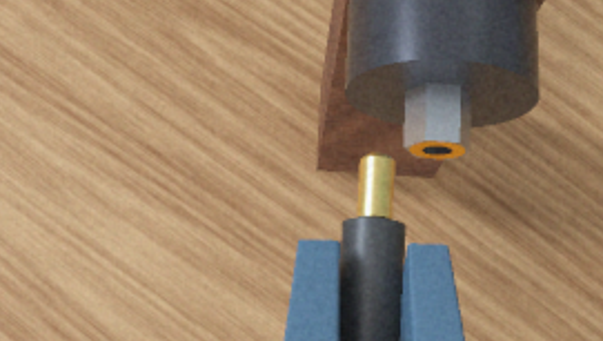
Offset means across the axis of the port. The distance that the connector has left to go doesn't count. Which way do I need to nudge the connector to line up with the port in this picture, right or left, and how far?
Right, 10.1 mm
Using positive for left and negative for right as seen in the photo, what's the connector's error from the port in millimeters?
+10.1 mm
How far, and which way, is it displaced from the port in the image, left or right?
10.1 mm left
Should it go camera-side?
No.
